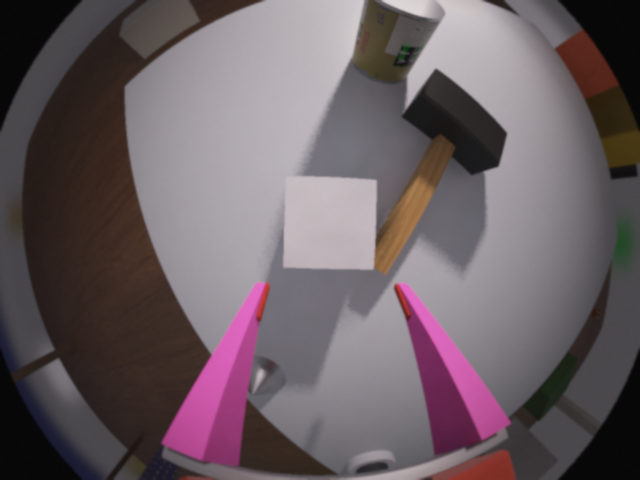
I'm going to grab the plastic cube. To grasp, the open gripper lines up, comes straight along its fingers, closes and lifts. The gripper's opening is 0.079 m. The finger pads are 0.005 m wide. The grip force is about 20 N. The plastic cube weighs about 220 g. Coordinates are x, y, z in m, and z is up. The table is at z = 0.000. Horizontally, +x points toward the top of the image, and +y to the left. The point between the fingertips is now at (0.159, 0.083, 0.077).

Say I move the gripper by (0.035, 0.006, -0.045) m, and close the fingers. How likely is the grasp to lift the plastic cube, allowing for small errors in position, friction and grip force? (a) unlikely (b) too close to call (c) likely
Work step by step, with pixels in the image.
Open fingertips: (274, 229) and (370, 230)
Their height above the table: 0.033 m
Way in: clear.
The fingers overlap it by 0.033 m from their tips.
Width at the pads: 0.061 m
Once gripped, the pads press on it head-on.
Weight: about 220 g
Center of mass: (328, 223)
The pads can hold that.
Answer: c

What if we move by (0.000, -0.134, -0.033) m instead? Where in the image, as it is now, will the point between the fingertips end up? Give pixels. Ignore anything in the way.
(470, 268)

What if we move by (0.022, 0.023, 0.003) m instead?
(294, 252)

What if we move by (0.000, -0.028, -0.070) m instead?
(356, 265)

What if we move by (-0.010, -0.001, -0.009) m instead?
(332, 297)

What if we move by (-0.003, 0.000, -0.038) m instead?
(329, 276)

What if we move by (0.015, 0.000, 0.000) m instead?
(333, 262)

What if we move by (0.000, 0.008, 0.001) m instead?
(319, 287)

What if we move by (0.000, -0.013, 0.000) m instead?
(354, 286)
